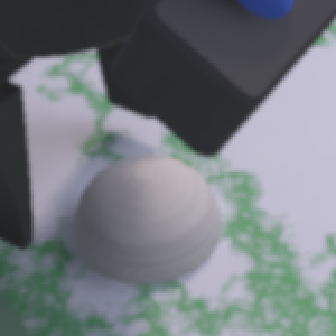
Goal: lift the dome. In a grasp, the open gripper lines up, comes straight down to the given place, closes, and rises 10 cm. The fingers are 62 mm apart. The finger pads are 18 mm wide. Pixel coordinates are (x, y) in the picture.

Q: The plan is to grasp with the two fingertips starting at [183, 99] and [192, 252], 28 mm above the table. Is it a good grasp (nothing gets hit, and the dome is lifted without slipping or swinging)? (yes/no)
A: no
